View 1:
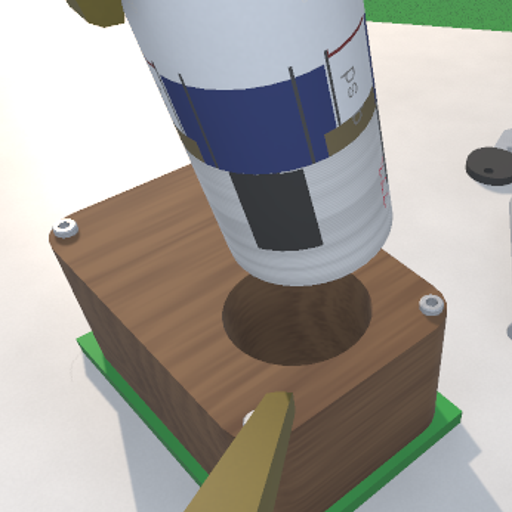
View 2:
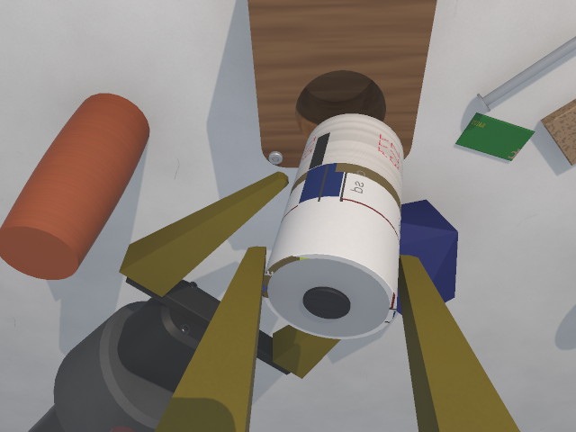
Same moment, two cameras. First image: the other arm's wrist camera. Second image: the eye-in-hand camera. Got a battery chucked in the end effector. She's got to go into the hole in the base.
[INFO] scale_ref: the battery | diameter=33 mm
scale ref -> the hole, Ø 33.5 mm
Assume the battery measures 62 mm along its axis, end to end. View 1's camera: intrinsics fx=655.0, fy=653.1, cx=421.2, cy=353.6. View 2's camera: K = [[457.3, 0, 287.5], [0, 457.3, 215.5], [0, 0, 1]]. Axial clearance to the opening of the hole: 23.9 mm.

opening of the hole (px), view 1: x=298, y=308
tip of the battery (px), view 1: x=310, y=223
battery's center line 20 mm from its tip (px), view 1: x=287, y=141
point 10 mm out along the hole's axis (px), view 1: x=294, y=276
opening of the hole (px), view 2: x=340, y=112
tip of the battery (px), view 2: x=353, y=156
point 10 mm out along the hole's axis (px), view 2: x=341, y=127
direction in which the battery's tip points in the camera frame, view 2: [0.21, -0.67, 0.72]
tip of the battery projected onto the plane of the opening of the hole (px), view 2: x=349, y=119
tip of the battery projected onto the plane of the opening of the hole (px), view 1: x=318, y=307
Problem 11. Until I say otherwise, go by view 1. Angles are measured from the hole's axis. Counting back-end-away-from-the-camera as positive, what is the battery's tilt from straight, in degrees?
-5 degrees
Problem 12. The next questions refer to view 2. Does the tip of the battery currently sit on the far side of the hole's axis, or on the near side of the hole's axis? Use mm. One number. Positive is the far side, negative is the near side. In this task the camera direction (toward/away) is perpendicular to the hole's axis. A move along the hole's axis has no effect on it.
3
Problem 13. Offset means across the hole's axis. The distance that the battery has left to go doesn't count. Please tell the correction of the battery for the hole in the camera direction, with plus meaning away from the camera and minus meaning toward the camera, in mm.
-3 mm
